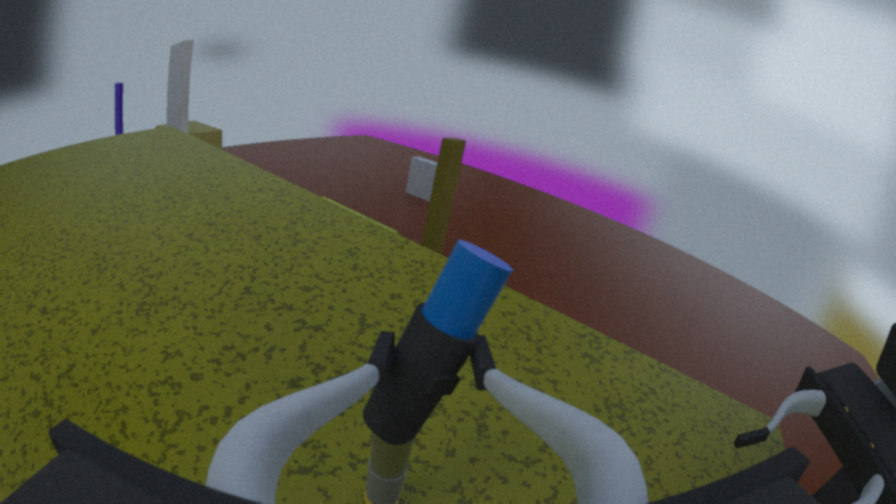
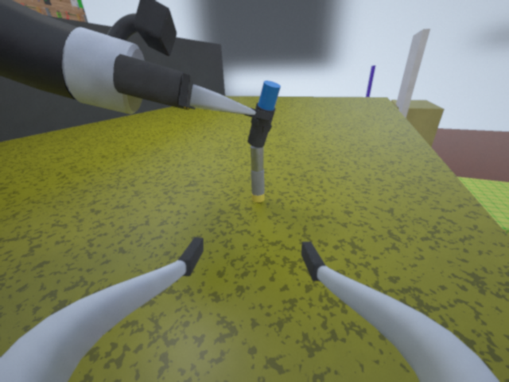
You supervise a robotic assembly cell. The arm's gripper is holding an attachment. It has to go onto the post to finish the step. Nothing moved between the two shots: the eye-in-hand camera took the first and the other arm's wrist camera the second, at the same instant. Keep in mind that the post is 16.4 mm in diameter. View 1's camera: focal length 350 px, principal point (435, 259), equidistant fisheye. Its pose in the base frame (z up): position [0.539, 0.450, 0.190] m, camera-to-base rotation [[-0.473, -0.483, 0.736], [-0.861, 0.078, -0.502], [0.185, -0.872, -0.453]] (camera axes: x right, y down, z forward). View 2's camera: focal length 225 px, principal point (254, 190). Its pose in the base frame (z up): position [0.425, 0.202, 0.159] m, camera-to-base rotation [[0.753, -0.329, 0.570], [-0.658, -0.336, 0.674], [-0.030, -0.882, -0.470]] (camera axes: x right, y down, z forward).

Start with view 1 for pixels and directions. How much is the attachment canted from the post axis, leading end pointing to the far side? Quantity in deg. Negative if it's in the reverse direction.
-14
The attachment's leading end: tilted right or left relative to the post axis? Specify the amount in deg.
left, 16 deg
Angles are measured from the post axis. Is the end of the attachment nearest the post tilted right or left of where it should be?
left
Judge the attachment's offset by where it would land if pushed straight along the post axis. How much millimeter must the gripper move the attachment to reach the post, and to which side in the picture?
2.4 mm to the right
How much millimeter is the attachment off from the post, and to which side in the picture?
2.4 mm to the left
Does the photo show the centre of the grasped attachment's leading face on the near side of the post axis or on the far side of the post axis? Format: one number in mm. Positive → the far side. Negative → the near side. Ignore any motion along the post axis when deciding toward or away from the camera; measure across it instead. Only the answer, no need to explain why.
-0.7
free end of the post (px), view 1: (395, 427)
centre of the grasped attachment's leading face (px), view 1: (389, 422)
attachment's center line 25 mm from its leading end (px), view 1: (418, 373)
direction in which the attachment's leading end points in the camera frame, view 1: [-0.45, 0.87, 0.21]
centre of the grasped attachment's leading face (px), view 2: (255, 143)
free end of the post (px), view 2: (256, 146)
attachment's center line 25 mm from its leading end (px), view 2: (261, 124)
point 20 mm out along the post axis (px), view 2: (256, 130)
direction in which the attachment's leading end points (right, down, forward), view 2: [-0.24, 0.72, 0.65]
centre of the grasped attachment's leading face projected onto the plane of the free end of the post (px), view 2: (256, 146)
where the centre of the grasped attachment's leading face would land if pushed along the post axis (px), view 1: (388, 427)
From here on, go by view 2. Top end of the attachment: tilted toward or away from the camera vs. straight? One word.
toward
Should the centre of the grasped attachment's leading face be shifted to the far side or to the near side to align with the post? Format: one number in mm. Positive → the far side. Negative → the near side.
-2.3
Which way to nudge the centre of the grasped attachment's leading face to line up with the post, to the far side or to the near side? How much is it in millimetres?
near side, 2.3 mm
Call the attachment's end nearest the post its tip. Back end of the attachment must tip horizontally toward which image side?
Left
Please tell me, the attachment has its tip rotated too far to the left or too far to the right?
Too far to the left.
